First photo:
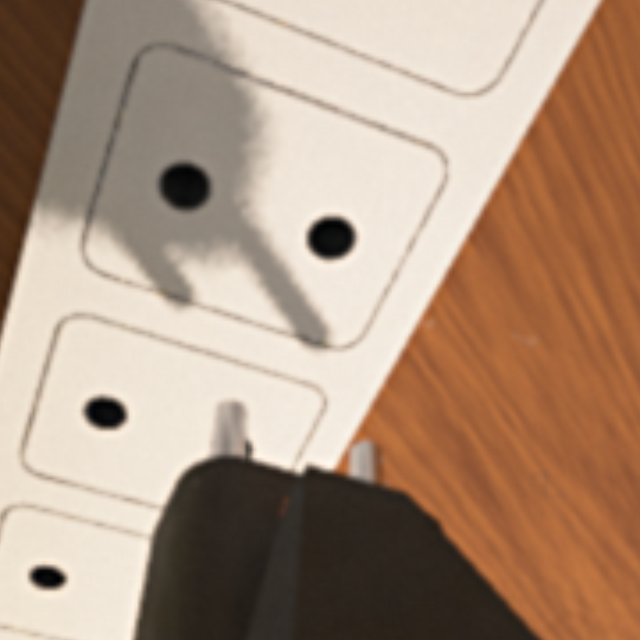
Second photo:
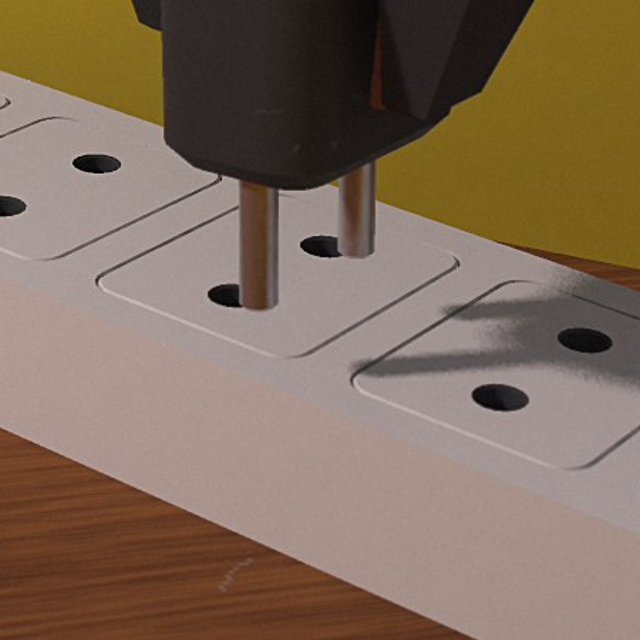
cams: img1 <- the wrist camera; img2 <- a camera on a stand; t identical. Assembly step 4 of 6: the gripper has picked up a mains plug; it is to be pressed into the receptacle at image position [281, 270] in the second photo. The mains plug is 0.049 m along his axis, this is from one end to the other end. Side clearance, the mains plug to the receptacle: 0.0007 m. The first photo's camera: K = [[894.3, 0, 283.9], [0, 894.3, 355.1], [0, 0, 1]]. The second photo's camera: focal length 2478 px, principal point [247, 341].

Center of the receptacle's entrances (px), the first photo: [169, 431]
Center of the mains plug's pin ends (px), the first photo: [300, 429]
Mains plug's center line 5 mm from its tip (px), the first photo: [299, 457]
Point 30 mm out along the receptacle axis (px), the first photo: [142, 598]
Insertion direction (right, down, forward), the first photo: [0.00, -0.58, 0.82]
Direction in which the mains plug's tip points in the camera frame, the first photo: [0.03, -0.64, 0.77]
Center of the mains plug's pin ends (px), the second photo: [308, 279]
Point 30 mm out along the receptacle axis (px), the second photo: [297, 39]
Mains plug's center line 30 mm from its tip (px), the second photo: [310, 24]
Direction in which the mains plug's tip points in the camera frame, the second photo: [0.01, 0.91, 0.41]
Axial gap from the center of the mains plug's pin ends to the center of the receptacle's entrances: 8.7 mm
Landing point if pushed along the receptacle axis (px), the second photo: [303, 346]
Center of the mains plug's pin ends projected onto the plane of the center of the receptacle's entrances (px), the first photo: [299, 389]

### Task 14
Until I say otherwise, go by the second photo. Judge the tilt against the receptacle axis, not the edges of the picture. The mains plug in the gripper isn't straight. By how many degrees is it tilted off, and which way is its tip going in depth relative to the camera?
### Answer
3°, tip toward the camera

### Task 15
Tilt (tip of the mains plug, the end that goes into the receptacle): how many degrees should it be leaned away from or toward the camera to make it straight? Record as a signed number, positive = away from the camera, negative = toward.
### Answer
3°

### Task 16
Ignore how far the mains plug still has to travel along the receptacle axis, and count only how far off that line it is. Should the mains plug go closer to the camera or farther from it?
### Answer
Farther

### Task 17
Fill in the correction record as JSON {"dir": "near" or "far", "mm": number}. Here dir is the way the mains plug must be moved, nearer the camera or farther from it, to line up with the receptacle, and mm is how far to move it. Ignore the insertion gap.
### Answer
{"dir": "far", "mm": 19.9}

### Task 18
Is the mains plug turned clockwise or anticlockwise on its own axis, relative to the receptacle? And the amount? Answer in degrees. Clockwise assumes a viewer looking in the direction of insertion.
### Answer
0°

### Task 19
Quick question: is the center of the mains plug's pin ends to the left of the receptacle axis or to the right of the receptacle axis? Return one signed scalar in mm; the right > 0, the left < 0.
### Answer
+3.3

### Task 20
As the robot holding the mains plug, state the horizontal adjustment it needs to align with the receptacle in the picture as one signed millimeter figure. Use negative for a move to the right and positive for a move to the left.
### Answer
+3.3 mm

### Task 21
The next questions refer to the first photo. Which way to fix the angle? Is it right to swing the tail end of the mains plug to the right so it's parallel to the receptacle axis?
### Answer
Yes

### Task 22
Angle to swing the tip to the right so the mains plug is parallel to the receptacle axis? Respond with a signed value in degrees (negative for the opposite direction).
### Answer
-2

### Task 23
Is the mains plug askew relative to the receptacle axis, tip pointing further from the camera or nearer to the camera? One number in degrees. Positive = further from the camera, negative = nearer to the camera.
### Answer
-4

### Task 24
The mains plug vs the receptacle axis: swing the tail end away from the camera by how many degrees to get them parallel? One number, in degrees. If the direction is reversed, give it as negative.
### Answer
-4

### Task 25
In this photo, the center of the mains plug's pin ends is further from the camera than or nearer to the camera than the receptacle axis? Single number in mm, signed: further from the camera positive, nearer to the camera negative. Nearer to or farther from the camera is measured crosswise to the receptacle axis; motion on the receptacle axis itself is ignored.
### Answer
-9.2

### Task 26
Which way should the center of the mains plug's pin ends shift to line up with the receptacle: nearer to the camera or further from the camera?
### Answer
Further

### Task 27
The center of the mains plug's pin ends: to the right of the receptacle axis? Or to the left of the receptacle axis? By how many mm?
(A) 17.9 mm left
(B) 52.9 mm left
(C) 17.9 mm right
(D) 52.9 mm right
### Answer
C

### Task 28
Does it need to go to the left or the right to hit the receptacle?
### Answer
left
